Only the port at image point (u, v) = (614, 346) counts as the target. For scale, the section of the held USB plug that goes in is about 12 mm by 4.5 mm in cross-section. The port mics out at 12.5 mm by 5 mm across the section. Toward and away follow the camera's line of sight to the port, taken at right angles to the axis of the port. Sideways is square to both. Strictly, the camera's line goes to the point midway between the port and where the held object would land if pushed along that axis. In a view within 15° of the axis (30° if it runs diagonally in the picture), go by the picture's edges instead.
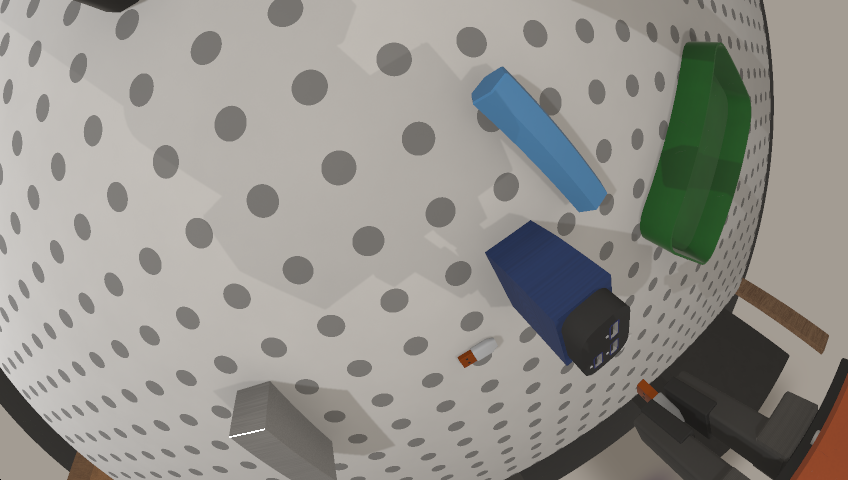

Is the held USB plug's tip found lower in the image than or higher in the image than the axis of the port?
lower
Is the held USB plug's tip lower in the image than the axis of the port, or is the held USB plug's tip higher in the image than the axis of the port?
lower
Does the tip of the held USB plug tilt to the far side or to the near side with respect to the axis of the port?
far side
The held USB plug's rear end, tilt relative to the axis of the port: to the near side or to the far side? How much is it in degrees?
near side, 4.6°
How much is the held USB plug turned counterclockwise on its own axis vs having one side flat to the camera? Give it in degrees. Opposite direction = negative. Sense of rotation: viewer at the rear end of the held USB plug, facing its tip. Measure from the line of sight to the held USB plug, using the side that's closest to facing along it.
-14.5
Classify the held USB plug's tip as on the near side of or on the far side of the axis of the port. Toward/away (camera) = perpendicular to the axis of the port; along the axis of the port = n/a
near side
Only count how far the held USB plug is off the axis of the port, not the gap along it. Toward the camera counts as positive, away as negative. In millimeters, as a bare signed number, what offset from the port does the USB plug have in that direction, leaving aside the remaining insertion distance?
3.8
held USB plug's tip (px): (640, 385)
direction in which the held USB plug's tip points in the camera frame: [-0.30, -0.37, 0.88]
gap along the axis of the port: 28.2 mm
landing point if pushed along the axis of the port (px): (606, 351)
